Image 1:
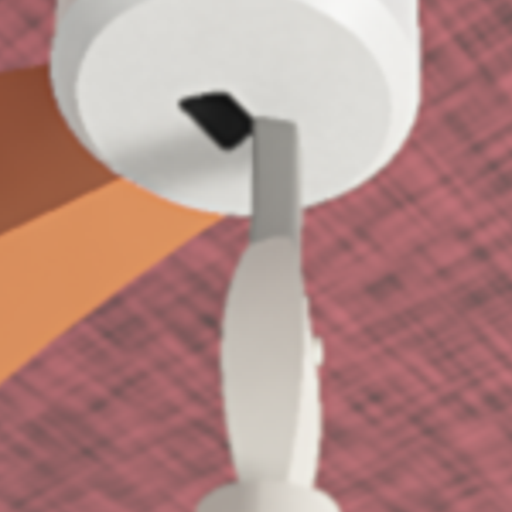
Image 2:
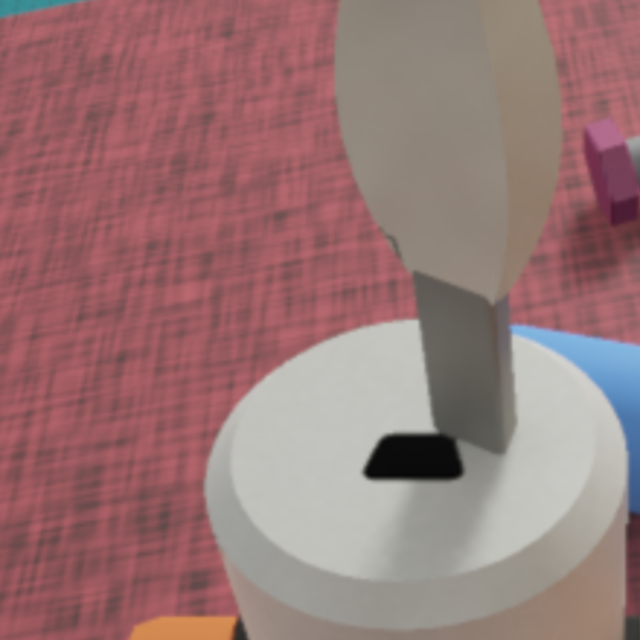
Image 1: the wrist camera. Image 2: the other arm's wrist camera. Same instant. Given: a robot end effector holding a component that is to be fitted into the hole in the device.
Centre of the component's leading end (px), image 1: (278, 140)
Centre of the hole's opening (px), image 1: (221, 118)
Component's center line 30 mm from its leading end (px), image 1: (269, 495)
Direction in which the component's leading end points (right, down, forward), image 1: [-0.03, -0.88, 0.48]
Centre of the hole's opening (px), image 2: (414, 456)
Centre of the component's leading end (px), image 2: (480, 427)
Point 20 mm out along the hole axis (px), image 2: (372, 173)
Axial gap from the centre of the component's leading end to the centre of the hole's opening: 0.2 mm
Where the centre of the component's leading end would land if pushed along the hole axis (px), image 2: (480, 429)
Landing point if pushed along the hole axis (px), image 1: (279, 138)
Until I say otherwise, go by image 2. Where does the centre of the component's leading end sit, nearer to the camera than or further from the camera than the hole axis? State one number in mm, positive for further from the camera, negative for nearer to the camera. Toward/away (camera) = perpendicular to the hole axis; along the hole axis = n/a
1.7
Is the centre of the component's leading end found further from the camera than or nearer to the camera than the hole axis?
Further
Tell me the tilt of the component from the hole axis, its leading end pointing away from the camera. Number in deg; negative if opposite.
0
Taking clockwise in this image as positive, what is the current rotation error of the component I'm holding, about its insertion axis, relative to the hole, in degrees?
+29°
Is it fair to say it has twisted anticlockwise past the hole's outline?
No
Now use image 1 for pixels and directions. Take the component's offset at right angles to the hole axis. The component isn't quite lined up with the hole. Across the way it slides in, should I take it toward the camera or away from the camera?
toward
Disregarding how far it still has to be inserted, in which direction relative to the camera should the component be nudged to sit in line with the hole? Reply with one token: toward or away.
toward
